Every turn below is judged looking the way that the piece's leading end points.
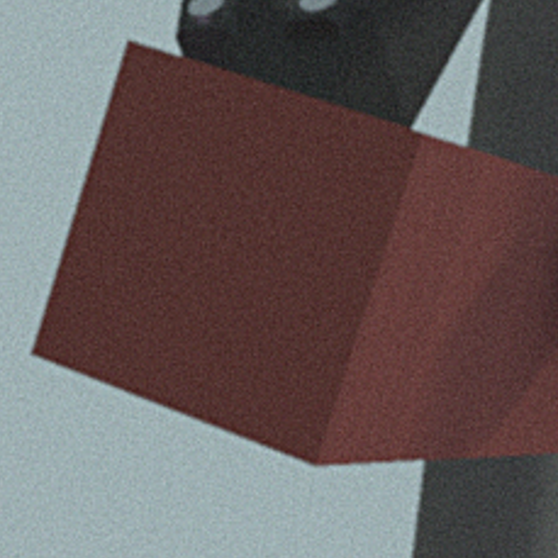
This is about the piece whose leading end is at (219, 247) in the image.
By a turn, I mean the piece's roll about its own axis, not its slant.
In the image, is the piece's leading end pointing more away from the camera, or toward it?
Toward
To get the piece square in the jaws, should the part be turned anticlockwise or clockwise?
Clockwise
